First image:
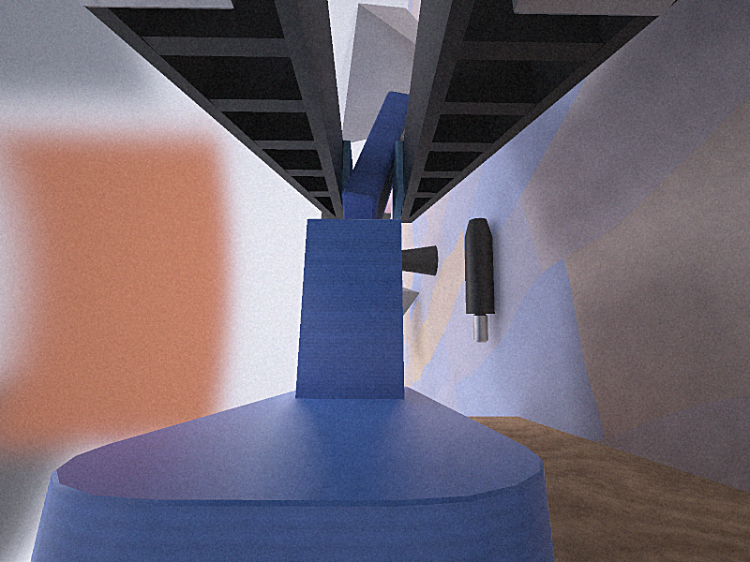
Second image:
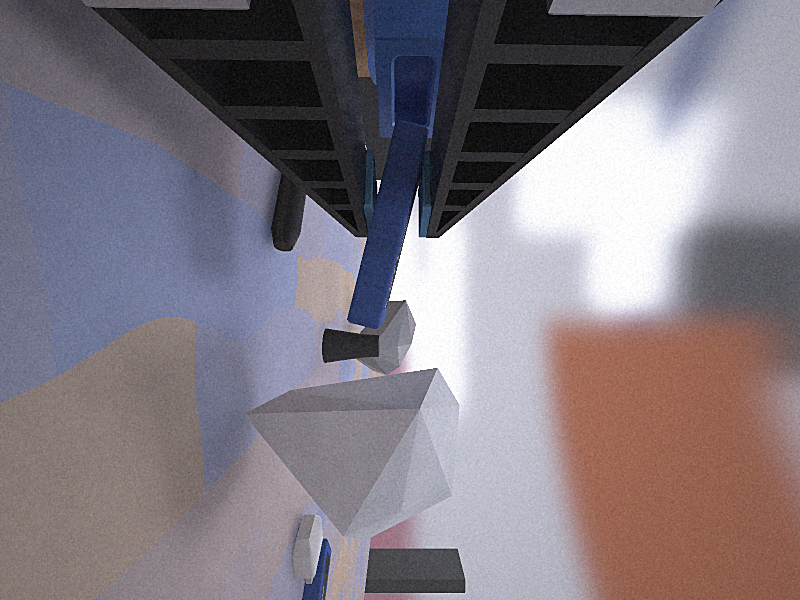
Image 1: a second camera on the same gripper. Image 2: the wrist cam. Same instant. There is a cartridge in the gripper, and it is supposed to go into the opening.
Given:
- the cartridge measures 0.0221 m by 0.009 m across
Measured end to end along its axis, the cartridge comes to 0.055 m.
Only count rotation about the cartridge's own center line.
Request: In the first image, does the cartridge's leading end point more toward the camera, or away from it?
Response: toward
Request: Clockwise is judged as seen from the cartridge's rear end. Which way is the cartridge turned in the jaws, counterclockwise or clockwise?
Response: counterclockwise
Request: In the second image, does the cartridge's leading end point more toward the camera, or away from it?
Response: away
